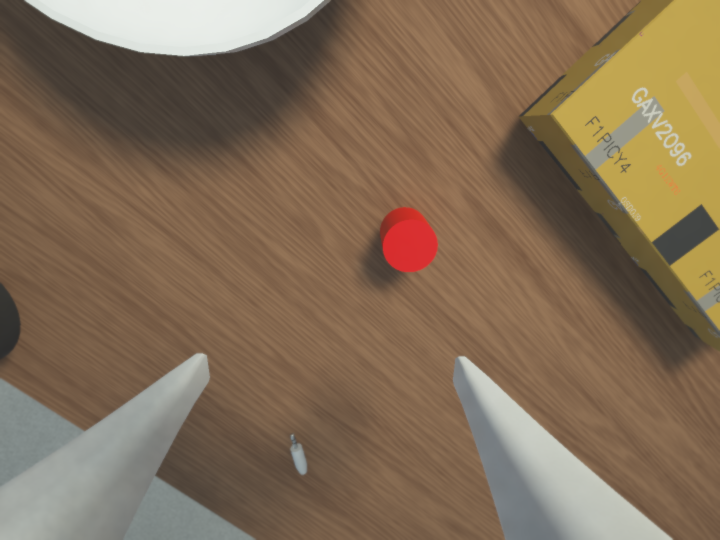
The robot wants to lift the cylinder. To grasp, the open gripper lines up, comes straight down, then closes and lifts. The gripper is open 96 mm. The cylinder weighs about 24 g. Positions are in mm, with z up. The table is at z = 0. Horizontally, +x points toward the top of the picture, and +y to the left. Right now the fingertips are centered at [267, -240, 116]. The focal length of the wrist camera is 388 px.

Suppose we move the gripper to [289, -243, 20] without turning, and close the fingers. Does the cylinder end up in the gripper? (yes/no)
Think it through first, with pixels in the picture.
Open fingertips: [267, 242] and [426, 244]
Their height above the table: 20 mm
Way in: a finger hits the cylinder at [433, 242].
Answer: no

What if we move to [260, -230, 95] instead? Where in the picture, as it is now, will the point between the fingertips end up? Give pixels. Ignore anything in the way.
[311, 354]

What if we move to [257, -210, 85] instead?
[273, 348]
